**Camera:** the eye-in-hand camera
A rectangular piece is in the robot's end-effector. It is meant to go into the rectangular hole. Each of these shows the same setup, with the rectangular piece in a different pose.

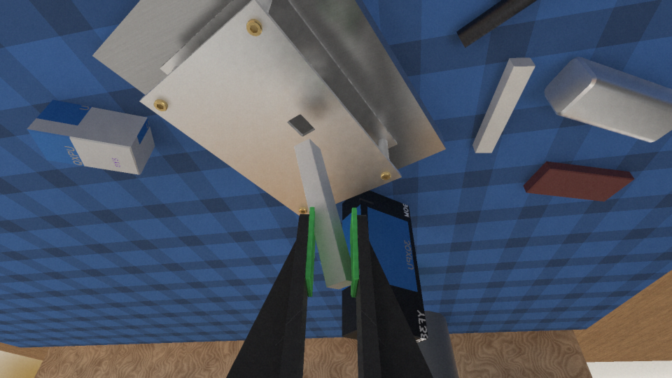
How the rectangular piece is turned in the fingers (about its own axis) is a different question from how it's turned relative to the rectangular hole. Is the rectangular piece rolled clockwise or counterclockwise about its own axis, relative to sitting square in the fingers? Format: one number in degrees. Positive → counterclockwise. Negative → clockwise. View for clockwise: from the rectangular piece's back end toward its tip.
26
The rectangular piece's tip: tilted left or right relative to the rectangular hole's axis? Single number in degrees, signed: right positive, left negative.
-16
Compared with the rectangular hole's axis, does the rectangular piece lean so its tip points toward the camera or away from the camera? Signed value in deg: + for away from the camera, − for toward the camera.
-8
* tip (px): (307,148)
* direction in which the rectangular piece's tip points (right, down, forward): [-0.24, -0.87, 0.44]

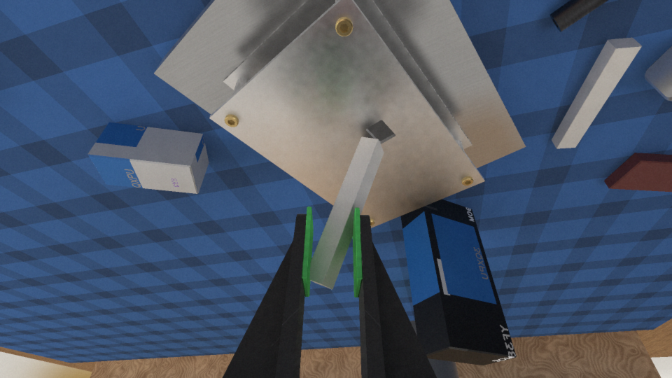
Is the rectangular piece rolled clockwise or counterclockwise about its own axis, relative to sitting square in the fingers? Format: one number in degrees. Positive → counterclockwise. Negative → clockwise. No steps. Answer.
22
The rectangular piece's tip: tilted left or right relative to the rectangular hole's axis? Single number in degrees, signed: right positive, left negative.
24
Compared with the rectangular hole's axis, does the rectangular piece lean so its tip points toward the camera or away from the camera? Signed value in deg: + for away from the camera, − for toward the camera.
-16
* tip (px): (372,145)
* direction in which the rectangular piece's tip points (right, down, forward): [0.36, -0.88, 0.30]

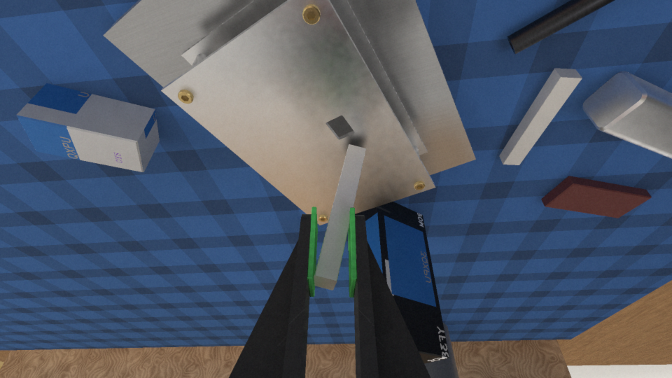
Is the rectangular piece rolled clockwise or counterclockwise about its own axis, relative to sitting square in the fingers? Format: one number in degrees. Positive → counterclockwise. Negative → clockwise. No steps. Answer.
-7
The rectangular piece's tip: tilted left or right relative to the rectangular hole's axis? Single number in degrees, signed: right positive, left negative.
12
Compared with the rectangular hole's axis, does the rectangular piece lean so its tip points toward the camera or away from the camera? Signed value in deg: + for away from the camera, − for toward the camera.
-3
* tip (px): (355,154)
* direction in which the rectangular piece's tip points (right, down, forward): [0.21, -0.81, 0.55]

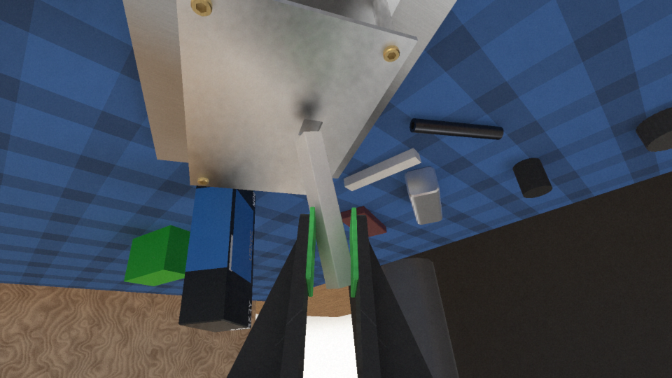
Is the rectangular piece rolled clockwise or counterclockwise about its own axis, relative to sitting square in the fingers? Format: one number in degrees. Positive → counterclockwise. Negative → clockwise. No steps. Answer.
-27
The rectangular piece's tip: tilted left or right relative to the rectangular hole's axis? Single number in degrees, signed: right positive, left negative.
-9
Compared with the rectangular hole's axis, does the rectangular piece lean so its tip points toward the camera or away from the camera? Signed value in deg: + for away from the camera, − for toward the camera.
-17
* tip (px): (307,136)
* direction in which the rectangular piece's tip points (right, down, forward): [-0.22, -0.96, 0.18]
